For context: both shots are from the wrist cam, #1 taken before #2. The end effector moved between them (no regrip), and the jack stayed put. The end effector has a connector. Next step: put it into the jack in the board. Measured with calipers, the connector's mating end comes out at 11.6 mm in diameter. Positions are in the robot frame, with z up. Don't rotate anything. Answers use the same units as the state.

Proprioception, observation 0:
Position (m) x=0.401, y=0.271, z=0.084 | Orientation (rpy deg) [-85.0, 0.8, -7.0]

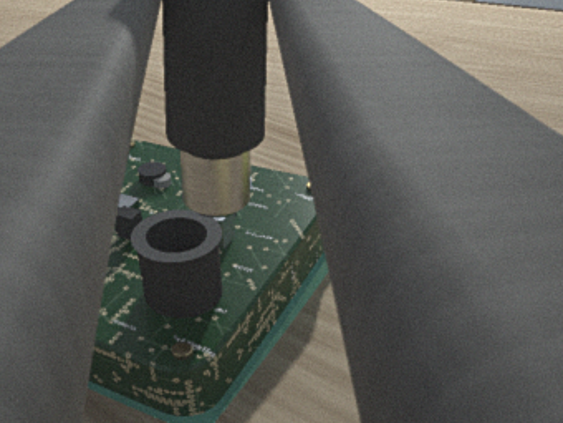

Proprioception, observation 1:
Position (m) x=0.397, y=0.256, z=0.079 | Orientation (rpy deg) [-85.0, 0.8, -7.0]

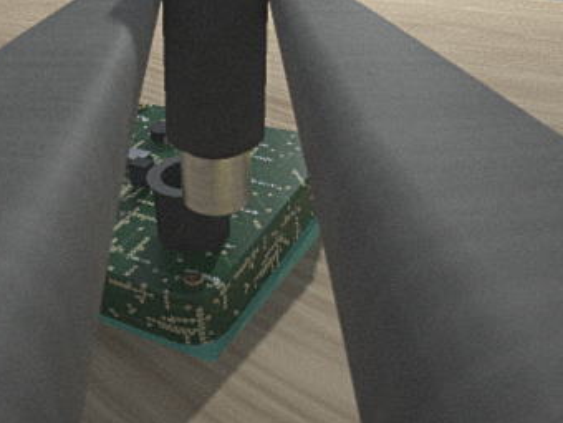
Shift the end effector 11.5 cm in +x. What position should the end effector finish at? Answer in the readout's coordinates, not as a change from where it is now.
x=0.512, y=0.256, z=0.079
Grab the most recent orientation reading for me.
[-85.0, 0.8, -7.0]
